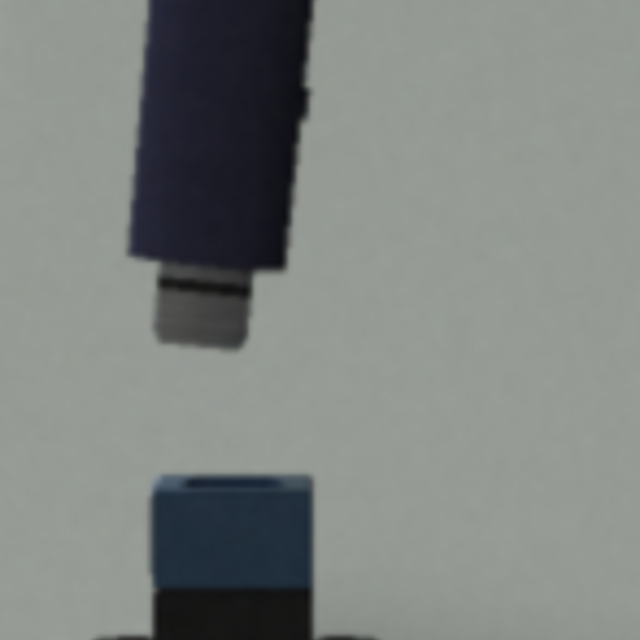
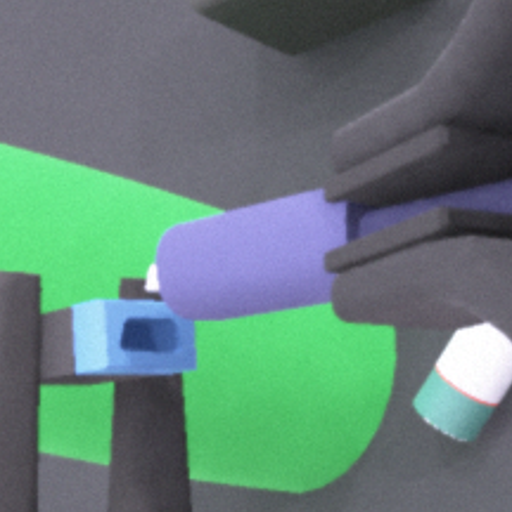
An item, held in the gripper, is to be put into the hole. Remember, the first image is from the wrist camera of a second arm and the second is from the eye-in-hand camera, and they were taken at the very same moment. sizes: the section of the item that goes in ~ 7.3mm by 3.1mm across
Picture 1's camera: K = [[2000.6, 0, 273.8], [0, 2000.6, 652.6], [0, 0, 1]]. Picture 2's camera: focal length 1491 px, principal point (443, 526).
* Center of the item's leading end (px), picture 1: (198, 345)
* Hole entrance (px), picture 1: (233, 481)
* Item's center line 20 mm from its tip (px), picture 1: (224, 78)
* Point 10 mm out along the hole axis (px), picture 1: (232, 350)
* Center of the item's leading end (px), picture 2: (169, 279)
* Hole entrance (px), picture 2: (151, 335)
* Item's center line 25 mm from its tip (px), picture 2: (316, 249)
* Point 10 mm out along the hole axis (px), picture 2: (194, 326)
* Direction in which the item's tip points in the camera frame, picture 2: [-0.71, 0.00, 0.70]
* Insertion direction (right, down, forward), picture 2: [-0.63, -0.01, 0.78]
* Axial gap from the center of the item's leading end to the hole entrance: 9.8 mm
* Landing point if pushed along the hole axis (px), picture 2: (127, 289)
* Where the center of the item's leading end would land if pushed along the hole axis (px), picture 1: (199, 470)

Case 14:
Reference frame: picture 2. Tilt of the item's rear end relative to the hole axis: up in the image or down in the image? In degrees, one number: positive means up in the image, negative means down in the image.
-1.3

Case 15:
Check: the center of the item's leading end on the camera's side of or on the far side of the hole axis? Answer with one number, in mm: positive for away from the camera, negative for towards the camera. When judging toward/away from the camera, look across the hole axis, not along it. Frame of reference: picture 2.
-1.5

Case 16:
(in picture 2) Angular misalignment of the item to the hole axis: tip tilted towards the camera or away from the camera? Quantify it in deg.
Towards, 5.9°

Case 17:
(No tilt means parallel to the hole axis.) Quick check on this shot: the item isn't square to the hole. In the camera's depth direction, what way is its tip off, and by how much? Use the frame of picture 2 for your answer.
Toward the camera, 5.9°

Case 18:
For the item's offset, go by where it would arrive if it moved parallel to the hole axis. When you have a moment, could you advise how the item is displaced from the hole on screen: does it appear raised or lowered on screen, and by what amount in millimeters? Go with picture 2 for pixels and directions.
Raised, 5.6 mm

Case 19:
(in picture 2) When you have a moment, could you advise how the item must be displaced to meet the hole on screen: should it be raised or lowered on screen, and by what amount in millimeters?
Lowered, 5.6 mm
